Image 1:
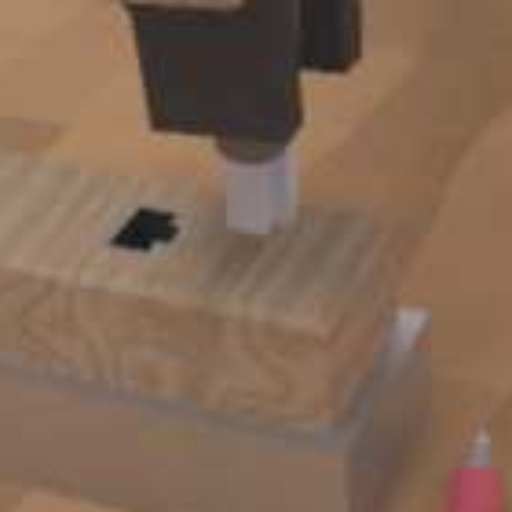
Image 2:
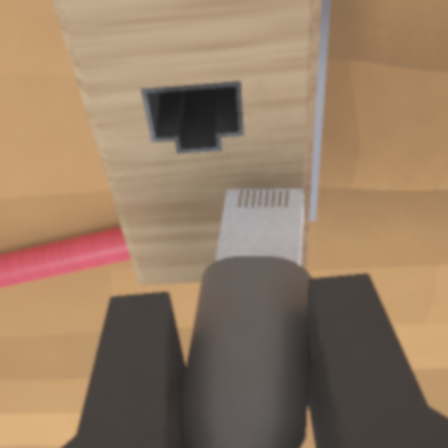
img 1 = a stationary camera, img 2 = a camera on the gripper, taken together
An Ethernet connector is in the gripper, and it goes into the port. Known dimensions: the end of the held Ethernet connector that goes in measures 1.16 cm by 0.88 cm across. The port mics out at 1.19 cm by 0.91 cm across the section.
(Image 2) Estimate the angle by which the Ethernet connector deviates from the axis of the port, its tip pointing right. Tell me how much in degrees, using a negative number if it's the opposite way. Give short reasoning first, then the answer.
Tip at (266, 203)
30 mm back along its center line: (247, 372)
If it were straight, that would be at (277, 364)
The difference has a component of 30.3 px left
At about 7.82 px/mm, that's 30.3 / 7.82 = 3.9 mm
Its tail end leans asin(3.9 / 30) = 7° that way, so its tip points right
Answer: 7
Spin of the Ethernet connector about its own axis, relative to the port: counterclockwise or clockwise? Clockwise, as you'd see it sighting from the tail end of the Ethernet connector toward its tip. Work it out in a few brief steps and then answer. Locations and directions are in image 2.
Across its tip, its midline runs from (229, 204) to (303, 203)
Matched to the port, that would run from (229, 202) to (303, 204)
So it's rolled about 3° counterclockwise
Answer: counterclockwise
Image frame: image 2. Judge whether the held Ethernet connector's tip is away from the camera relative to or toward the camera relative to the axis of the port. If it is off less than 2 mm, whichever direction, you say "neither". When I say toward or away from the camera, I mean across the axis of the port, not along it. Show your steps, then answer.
Image 2: tip at (266, 203), port at (194, 113)
Image 1: tip at (259, 210), port at (143, 229)
Let g be the gap along the axis, d the offset away from image 2's camera, and s the offset to the right in image 2
s ≈ 10.2 mm
In image 2 it looks 12.5 mm out along the axis: 0.54 g + 0.83 d - 0.09 s = 12.5
In image 1 it looks 1.5 mm out along the axis: 0.85 g - 0.27 d + 0.45 s = 1.5
Solving: g = 1.2 mm, d = 15.4 mm
Answer: away
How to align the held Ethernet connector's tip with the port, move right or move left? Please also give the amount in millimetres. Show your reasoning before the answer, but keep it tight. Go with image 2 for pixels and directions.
Tip at (266, 203), port at (194, 113)
Gap along the axis ≈ 1.1 mm
Pushed straight in, it lands at (265, 199)
Its miss has a component of 69.3 px right
Scale that way ≈ 6.8 px/mm
Offset = 69.3 / 6.8 = 10.2 mm
Answer: left, 10.2 mm
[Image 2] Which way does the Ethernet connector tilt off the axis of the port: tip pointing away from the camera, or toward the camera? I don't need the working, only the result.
toward
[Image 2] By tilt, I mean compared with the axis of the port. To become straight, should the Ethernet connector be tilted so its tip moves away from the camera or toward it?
It should be tilted so its tip moves away from the camera.
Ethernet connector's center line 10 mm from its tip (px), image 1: (257, 160)
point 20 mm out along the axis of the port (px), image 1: (134, 118)
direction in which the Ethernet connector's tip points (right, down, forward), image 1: [0.07, 0.79, 0.61]
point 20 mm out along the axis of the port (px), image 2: (189, 213)
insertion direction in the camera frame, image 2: [0.00, -0.81, 0.58]
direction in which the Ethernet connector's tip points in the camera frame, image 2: [0.12, -0.85, 0.51]
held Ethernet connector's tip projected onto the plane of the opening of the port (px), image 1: (259, 216)
